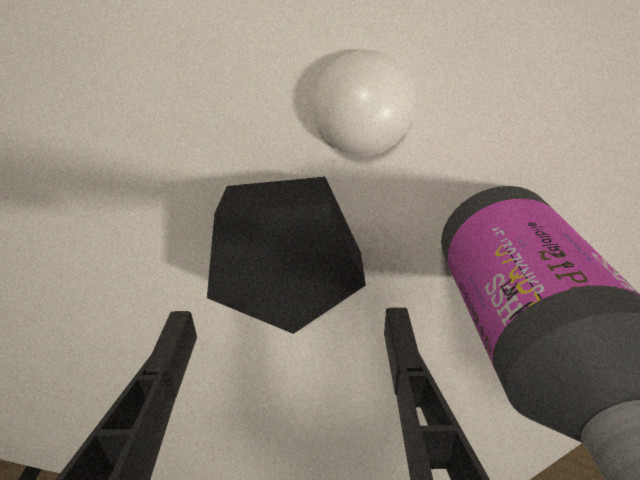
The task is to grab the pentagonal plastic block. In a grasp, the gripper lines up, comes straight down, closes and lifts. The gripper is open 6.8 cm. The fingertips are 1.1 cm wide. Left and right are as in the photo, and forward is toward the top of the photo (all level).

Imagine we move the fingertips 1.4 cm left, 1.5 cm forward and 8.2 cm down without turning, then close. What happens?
It's held firmly, and lifts cleanly.

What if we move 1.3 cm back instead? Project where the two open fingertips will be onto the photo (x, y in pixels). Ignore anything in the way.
[200, 349] and [381, 346]

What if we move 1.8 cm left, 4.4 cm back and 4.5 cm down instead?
[195, 327] and [329, 325]

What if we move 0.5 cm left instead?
[181, 324] and [371, 321]

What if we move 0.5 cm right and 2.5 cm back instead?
[217, 371] and [392, 368]

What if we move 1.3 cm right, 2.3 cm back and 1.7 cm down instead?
[244, 335] and [405, 333]

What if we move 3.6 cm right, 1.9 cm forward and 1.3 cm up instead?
[290, 308] and [512, 304]
